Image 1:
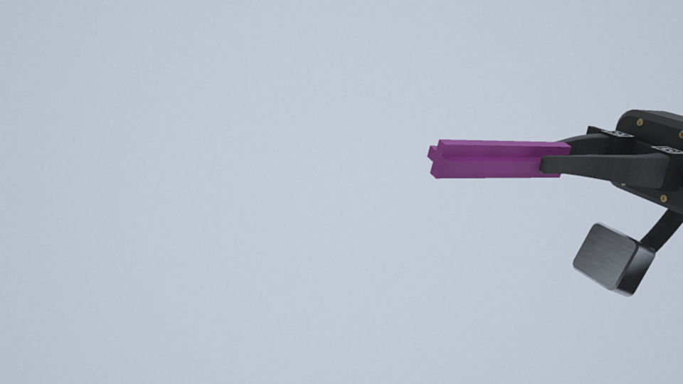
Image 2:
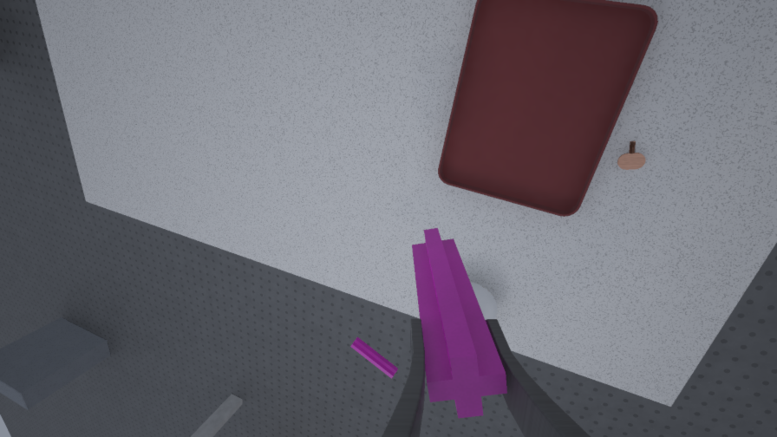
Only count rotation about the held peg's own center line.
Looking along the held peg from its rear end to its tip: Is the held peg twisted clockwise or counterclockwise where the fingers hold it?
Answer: Counterclockwise
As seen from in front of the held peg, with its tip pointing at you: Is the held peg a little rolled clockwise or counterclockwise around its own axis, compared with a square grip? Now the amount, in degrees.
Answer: Clockwise, 9.5 degrees
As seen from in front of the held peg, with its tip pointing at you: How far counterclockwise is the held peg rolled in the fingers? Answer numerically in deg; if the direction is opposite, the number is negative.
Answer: -9.5
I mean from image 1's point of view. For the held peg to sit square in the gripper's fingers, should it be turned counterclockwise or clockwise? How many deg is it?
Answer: Counterclockwise, 9.5 degrees
